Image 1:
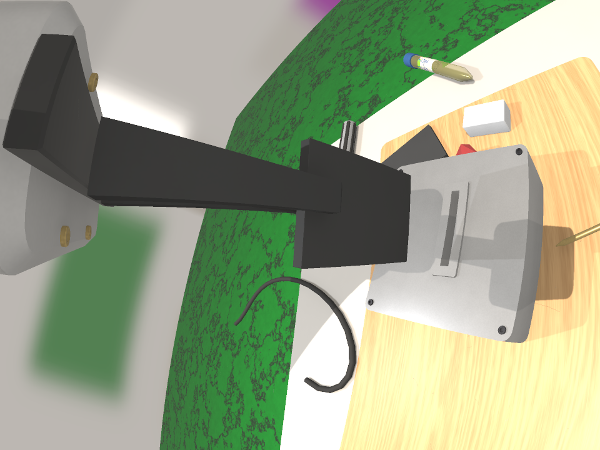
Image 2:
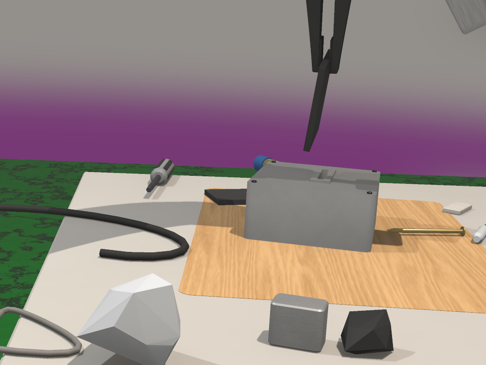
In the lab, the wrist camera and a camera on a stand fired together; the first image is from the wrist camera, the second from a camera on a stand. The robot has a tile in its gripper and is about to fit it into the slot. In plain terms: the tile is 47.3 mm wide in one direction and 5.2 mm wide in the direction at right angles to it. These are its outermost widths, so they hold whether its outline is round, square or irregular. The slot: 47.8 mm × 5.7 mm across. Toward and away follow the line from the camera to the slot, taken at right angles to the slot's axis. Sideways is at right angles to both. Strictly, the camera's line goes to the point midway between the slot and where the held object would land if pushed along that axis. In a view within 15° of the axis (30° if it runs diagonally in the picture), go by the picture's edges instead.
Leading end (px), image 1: [405, 218]
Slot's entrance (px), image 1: [450, 226]
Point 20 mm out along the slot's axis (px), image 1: [434, 214]
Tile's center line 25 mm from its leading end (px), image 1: [380, 214]
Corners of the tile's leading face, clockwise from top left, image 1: [403, 176], [411, 175], [406, 261], [398, 260]
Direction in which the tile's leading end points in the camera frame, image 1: [0.77, 0.06, 0.64]
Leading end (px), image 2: [311, 139]
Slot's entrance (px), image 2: [323, 174]
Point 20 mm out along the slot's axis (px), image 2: [325, 151]
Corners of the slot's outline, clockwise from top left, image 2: [322, 169], [329, 169], [323, 179], [317, 178]
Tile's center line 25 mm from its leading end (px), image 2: [316, 113]
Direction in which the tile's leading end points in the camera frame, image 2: [-0.13, 0.86, 0.50]
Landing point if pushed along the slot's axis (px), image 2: [308, 173]
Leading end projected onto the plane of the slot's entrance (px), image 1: [432, 235]
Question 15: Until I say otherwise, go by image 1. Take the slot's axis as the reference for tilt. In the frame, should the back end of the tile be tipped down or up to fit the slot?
up
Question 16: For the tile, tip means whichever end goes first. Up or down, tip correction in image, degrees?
Down 11°
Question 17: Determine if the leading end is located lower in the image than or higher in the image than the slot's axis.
Lower
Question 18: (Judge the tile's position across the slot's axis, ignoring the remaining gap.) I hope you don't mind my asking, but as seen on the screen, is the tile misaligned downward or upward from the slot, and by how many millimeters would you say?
Downward, 11.1 mm
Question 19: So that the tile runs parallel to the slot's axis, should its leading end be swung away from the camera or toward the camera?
Toward
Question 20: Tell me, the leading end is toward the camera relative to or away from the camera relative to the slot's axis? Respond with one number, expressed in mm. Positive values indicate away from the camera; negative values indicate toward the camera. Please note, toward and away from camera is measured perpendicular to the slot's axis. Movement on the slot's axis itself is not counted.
7.9
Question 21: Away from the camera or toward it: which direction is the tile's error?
Away from the camera.
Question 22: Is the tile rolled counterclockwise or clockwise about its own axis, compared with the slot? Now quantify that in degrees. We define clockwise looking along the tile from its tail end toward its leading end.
1° clockwise
